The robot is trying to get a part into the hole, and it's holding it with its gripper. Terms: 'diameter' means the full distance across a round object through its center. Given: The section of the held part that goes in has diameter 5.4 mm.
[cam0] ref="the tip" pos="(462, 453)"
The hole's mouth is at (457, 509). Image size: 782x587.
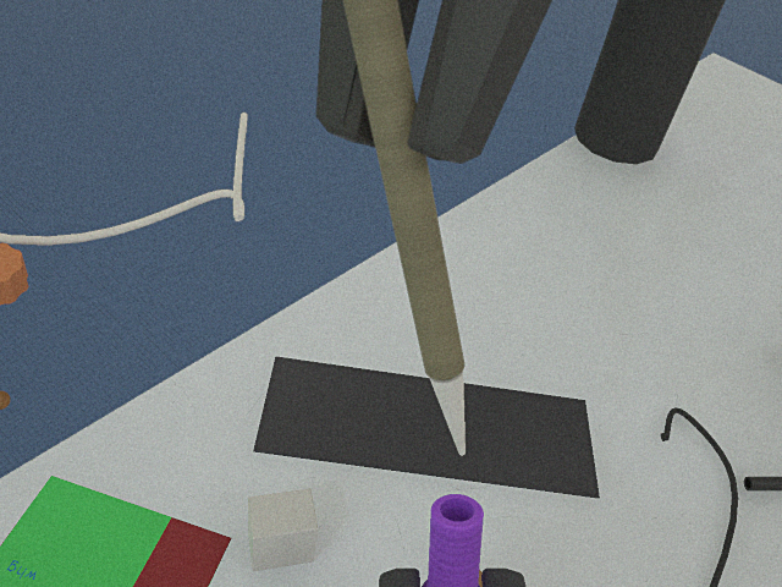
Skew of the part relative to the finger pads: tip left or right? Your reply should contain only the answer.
right
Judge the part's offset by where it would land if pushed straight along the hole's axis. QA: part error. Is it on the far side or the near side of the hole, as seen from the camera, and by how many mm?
Near side, 1.9 mm
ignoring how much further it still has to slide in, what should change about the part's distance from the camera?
make it farther
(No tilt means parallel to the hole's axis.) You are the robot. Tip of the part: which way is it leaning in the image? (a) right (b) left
a
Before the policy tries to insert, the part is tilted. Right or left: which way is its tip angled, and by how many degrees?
Right, 11 degrees
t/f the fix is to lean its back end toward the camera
false
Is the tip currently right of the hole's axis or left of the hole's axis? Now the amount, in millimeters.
0.2 mm right
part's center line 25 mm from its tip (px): (437, 330)
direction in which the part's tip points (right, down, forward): [0.20, 0.84, 0.50]
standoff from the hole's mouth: 13.6 mm
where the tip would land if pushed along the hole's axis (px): (458, 517)
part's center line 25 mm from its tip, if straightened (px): (470, 318)
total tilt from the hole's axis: 13°
